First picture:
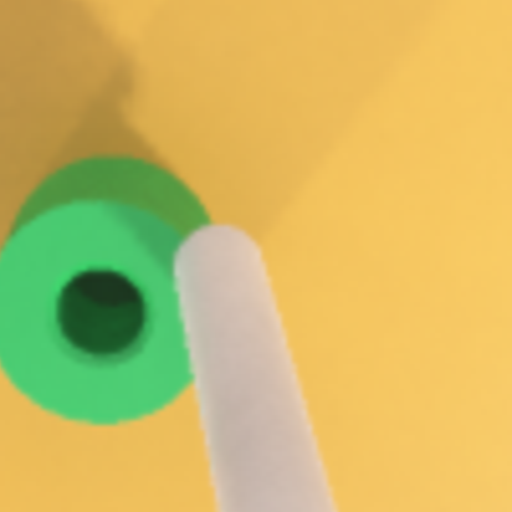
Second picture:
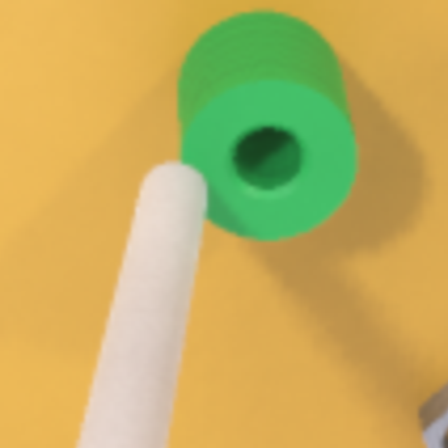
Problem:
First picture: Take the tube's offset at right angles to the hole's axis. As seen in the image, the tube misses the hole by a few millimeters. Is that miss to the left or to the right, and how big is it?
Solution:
To the right, 11.6 mm
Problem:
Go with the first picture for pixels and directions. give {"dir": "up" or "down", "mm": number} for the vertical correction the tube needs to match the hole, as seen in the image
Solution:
{"dir": "down", "mm": 4.6}
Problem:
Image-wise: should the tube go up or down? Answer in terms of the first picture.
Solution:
Down
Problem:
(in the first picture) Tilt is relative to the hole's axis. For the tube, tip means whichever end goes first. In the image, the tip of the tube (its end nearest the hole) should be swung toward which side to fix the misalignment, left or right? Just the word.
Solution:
right
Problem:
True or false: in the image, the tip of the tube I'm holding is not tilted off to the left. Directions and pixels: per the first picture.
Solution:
False
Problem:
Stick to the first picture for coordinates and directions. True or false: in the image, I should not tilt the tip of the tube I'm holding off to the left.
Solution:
True
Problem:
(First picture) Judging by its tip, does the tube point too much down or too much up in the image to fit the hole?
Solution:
up
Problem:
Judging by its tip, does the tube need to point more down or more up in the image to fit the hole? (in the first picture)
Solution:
down
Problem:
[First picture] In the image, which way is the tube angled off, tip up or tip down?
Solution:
Tip up
